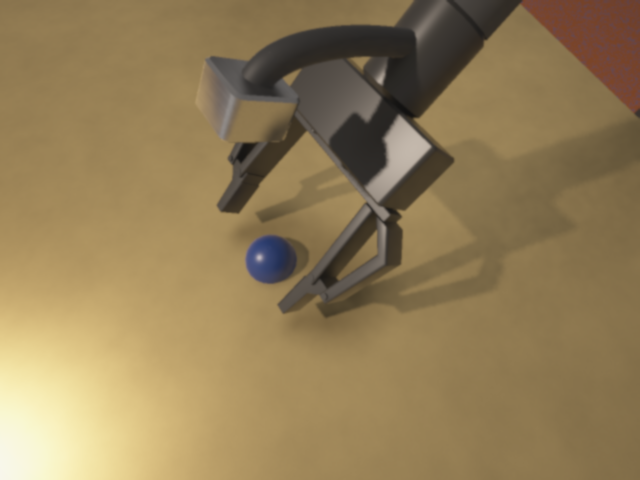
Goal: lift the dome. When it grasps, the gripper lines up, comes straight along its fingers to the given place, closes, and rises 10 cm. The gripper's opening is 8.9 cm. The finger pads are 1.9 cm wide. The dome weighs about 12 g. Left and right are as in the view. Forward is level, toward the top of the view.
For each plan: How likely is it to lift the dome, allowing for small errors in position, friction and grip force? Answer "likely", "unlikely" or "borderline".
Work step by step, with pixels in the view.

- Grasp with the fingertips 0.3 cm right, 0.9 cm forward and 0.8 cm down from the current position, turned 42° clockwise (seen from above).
Open fingertips: (246, 302) and (274, 203)
Their height above the table: 1.3 cm
Way in: clear.
The fingers overlap it by 1.6 cm from their tips.
Width at the pads: 3.9 cm
Once gripped, the pads press on it about 20° from head-on.
Weight: about 12 g
Center of mass: (270, 255)
The pads can hold that.
Answer: likely
